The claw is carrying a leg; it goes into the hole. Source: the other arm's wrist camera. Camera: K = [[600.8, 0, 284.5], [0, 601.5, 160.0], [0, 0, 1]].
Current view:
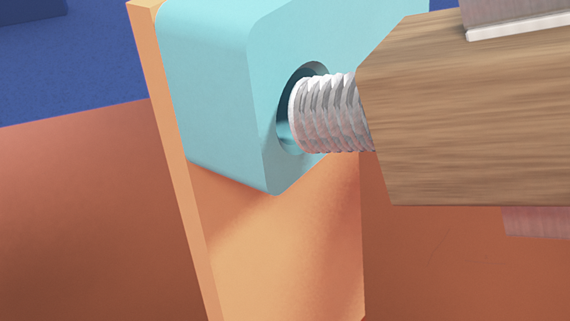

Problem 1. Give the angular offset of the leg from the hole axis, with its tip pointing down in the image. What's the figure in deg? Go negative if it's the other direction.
17.8
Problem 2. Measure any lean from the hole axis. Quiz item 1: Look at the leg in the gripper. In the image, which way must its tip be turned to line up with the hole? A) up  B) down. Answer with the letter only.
A
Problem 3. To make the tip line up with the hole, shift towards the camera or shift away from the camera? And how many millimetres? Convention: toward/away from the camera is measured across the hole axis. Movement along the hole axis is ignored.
away, 3.1 mm
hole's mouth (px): (305, 108)
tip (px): (308, 115)
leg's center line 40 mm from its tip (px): (512, 99)
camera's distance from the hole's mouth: 12.6 cm
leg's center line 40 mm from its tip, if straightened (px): (502, 173)
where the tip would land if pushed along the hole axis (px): (296, 112)
